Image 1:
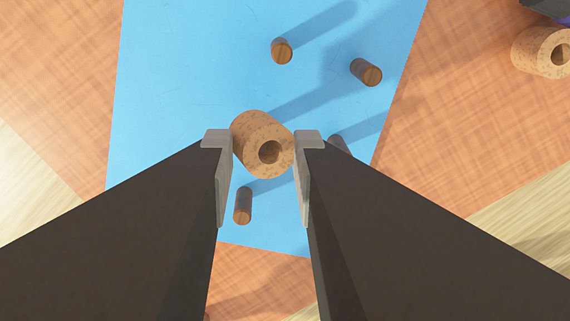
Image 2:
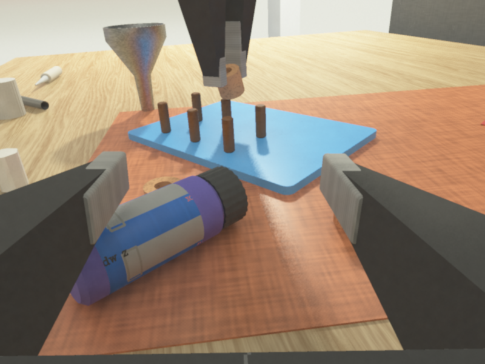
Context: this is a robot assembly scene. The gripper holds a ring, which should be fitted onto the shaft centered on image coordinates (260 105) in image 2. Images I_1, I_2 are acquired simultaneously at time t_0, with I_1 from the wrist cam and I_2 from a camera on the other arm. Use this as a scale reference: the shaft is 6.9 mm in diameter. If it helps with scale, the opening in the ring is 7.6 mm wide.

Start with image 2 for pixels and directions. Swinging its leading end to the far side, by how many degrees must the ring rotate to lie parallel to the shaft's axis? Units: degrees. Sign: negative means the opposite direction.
-18
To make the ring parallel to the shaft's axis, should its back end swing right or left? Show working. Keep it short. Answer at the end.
Leading end at (232, 92)
10 mm back along its center line: (228, 79)
If it were straight, that would be at (231, 77)
The difference has a component of 2.9 px left
At about 1.51 px/mm, that's 2.9 / 1.51 = 1.9 mm
Its back end leans asin(1.9 / 10) = 11° that way, so its leading end points right
So: Right
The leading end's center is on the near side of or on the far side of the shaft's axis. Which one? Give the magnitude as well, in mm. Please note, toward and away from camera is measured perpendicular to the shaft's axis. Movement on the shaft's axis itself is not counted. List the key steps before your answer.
Leading end at (232, 92), shaft at (260, 105)
Gap along the axis ≈ 3.9 mm
Pushed straight on, it lands at (232, 98)
Its miss has a component of 8.3 px to the far side
Scale that way ≈ 0.4 px/mm
Offset = 8.3 / 0.4 = 20.8 mm
So: Far side, 20.8 mm
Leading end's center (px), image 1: (252, 134)
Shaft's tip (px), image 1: (282, 53)
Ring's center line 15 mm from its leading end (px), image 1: (268, 150)
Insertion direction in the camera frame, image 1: [-0.04, -0.37, 0.93]
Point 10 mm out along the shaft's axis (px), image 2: (259, 89)
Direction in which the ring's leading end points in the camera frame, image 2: [0.23, 0.69, 0.69]
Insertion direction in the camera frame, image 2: [0.04, 0.89, 0.46]
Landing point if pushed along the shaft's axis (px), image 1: (252, 131)
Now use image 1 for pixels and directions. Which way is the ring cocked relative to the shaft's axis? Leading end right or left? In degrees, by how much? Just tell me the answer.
Left, 21 degrees
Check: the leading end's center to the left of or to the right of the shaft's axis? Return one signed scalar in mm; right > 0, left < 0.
-10.0
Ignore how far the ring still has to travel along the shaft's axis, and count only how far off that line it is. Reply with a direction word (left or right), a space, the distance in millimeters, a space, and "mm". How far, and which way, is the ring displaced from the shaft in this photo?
left 10.0 mm
